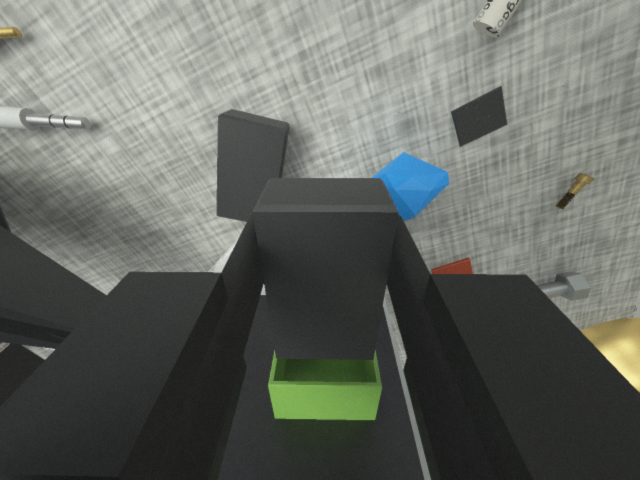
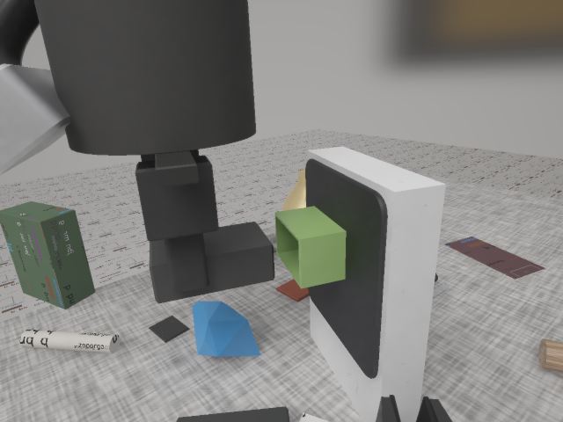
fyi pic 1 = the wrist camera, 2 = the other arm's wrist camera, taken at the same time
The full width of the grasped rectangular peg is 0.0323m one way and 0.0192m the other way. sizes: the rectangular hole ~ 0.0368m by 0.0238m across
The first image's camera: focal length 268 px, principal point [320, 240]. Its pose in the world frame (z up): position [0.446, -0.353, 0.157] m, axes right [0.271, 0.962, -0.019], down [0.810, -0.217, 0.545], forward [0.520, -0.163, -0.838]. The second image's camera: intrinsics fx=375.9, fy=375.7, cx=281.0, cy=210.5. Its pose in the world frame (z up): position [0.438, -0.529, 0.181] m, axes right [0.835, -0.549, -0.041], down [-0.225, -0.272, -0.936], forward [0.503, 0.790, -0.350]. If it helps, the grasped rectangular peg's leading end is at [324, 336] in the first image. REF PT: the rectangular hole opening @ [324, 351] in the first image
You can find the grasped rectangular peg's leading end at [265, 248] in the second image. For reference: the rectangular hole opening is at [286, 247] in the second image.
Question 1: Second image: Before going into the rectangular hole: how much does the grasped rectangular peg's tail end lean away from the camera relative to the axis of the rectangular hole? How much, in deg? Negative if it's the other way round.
0

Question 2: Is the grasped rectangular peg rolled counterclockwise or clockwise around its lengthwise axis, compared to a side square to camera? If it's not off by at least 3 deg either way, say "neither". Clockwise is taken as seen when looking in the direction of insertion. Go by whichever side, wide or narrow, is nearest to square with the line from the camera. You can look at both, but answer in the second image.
Clockwise

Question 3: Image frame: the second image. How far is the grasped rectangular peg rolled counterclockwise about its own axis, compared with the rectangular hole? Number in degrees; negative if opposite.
0

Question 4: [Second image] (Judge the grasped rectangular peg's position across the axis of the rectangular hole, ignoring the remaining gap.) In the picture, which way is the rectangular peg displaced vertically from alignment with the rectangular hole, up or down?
Up

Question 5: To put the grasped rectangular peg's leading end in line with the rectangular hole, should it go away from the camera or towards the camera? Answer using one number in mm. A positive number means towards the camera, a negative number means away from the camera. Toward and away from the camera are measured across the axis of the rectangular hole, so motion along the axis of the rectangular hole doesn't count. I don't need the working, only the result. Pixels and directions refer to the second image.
-0.9

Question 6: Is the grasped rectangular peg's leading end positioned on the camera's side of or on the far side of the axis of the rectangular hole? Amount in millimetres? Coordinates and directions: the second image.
Camera's side, 0.9 mm
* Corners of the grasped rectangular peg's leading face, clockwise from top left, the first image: [286, 318], [363, 318], [369, 358], [280, 357]
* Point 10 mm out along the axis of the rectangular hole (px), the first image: [325, 335]
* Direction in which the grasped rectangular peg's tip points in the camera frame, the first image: [0.01, 0.84, 0.54]
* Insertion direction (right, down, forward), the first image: [0.01, 0.84, 0.54]
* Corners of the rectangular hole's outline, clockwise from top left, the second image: [275, 215], [298, 241], [299, 284], [277, 253]
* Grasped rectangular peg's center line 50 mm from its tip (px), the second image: [166, 266]
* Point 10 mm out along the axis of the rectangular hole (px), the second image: [268, 251]
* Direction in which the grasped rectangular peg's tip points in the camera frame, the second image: [0.95, -0.14, 0.28]
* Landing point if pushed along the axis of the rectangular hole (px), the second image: [286, 244]
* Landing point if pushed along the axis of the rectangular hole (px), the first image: [324, 356]

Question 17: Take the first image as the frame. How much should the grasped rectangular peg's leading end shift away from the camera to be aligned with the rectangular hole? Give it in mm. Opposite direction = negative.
1.8
